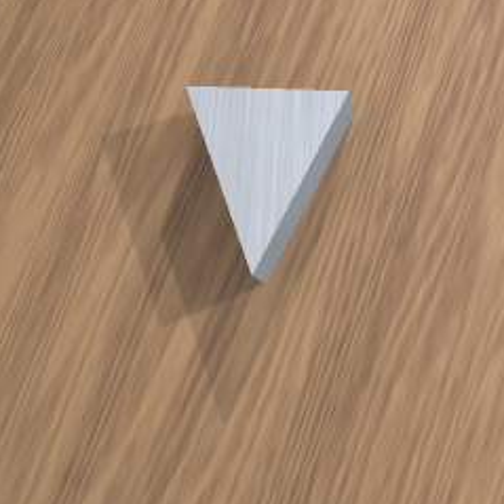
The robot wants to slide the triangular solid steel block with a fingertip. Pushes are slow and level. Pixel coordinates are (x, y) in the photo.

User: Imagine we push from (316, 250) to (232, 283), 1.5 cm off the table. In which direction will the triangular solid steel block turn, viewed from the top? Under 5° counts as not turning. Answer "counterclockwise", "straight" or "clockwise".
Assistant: clockwise

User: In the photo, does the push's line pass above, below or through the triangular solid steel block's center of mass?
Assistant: Below it

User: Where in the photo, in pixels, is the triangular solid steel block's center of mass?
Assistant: (268, 158)

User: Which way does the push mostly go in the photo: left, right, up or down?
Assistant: left
